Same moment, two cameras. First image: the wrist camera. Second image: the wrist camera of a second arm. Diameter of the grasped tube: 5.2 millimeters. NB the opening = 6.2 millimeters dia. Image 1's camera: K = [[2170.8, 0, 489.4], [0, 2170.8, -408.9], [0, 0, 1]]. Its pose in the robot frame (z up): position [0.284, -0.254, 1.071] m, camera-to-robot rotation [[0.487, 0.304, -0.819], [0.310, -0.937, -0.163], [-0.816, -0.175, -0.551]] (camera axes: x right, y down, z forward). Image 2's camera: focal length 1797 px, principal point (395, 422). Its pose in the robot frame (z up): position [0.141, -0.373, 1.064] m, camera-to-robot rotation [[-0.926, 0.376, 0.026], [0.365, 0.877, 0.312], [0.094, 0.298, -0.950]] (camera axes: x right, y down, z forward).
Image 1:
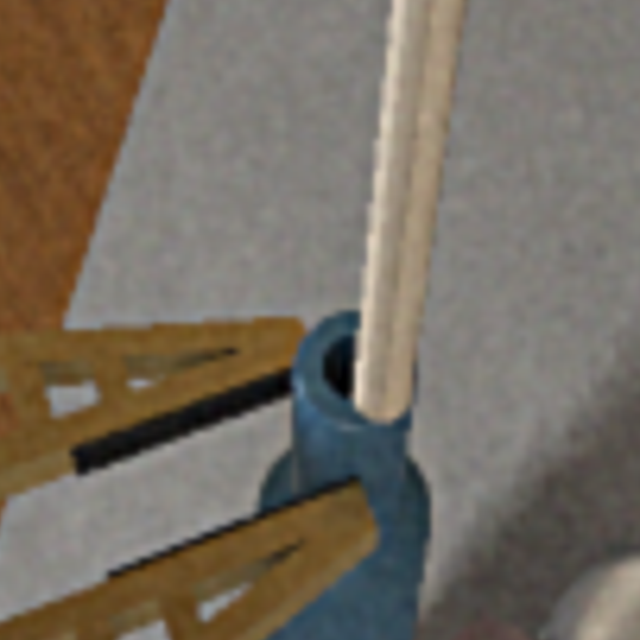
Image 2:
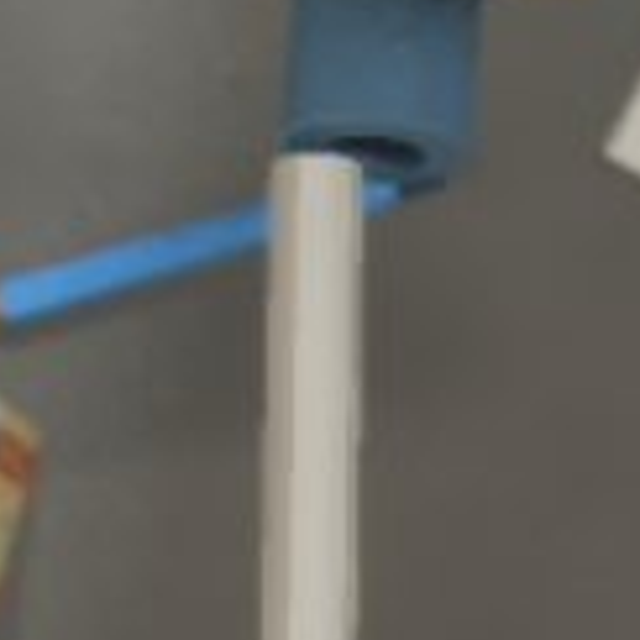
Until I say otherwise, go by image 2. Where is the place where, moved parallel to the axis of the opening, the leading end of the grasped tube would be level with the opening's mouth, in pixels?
(317, 156)
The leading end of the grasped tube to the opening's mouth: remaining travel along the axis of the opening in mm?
0.6 mm
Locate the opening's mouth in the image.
(375, 154)
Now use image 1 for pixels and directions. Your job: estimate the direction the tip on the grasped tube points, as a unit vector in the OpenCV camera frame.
[-0.09, 0.73, 0.68]
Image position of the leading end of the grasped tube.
(382, 393)
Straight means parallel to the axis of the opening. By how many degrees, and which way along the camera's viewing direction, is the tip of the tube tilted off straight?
4° toward the camera
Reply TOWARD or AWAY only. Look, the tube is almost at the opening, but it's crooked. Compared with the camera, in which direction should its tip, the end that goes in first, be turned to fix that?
AWAY
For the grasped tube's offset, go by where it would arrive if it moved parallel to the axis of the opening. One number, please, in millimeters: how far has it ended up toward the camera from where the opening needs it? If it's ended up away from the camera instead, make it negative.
+2.5 mm
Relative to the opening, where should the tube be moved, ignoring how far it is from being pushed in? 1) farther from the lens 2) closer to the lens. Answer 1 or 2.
1
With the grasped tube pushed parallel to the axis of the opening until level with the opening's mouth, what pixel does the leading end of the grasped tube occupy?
(382, 396)
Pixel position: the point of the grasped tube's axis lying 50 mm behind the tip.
(421, 69)
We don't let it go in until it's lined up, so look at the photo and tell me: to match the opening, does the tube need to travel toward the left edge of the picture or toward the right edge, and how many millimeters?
Toward the left edge, 2.6 mm
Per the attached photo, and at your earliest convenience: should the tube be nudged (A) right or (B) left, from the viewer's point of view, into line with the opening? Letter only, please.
B
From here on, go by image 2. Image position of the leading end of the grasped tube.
(316, 167)
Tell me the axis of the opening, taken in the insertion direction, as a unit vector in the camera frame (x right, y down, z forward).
[0.07, -0.98, 0.18]
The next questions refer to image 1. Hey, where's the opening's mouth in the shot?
(356, 367)
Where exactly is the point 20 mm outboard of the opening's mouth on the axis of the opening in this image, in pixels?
(364, 266)
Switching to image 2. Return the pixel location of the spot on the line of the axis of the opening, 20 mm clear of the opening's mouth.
(349, 498)
